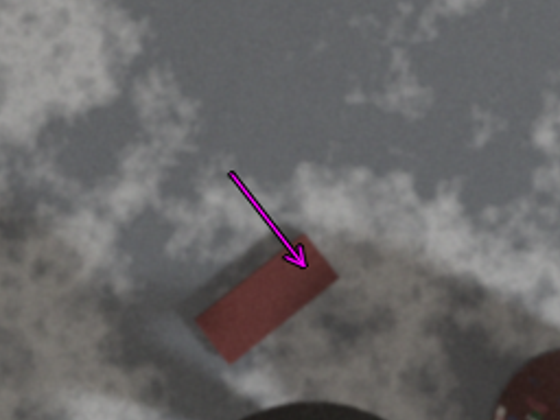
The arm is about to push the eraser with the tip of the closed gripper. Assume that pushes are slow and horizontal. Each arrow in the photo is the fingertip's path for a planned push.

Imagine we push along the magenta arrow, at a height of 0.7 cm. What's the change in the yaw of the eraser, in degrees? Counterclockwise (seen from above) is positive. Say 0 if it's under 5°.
-23
